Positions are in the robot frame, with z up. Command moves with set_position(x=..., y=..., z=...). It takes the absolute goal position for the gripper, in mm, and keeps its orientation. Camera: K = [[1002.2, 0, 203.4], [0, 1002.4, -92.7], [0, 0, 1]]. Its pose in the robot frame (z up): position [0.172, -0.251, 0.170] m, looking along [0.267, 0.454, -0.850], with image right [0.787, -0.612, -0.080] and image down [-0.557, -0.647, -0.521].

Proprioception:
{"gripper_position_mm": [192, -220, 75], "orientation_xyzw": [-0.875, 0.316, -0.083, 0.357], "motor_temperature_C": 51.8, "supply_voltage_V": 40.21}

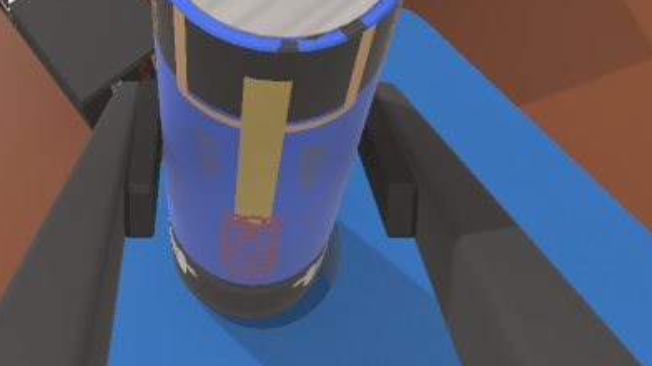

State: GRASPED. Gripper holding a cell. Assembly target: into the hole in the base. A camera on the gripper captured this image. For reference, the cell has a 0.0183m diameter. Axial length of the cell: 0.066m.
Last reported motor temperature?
51.8 C

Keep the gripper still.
set_position(x=192, y=-220, z=75)
